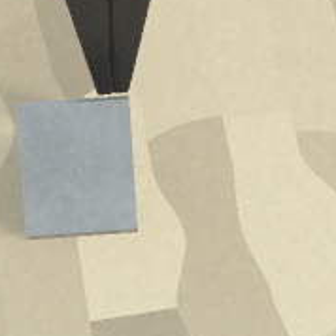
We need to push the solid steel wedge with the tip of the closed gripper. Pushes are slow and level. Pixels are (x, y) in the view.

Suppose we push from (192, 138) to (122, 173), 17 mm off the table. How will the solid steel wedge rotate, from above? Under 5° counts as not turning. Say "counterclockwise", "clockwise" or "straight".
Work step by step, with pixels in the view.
In the view, it goes mostly left.
The center of mass is at (77, 165).
The push's line passes below the center of mass.
Pushing left, below the center of mass, turns it clockwise.
Answer: clockwise
